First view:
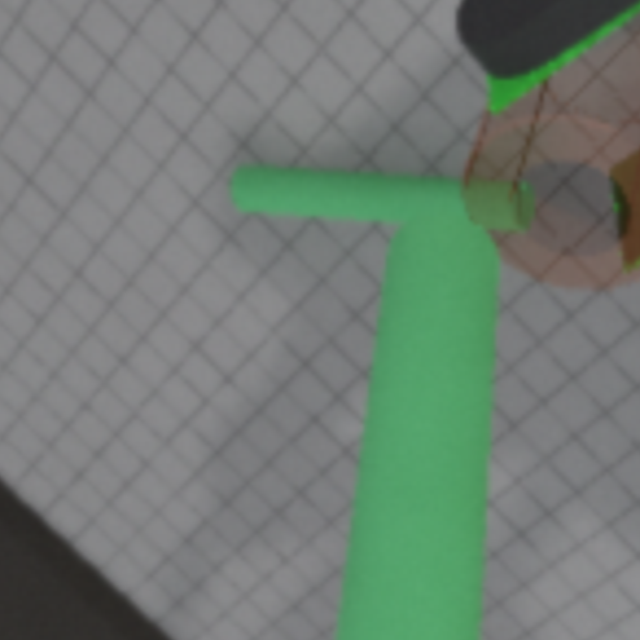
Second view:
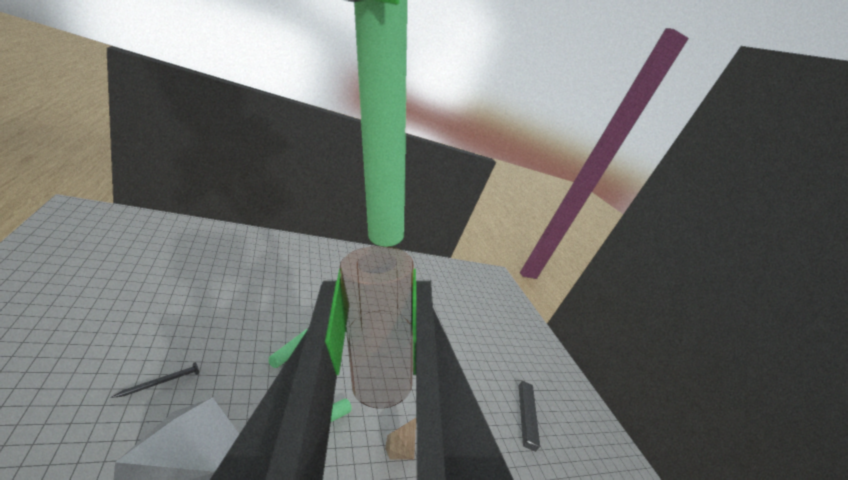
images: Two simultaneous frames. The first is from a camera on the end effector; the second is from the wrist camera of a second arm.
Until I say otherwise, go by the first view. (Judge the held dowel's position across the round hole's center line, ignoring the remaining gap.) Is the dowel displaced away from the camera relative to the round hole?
Yes
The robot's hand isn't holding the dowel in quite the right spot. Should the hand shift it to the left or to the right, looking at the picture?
It should shift it to the right.
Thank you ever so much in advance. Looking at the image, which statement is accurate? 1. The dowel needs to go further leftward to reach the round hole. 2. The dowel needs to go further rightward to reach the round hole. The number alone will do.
2
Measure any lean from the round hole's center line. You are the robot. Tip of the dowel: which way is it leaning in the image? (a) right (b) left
b
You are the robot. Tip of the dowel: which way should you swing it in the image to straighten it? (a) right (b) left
a
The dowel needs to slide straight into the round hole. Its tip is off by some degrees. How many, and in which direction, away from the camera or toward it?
12 degrees, away from the camera.
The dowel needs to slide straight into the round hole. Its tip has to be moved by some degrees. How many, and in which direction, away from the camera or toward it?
12 degrees, toward the camera.
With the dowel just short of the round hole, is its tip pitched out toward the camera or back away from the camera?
Back away from the camera
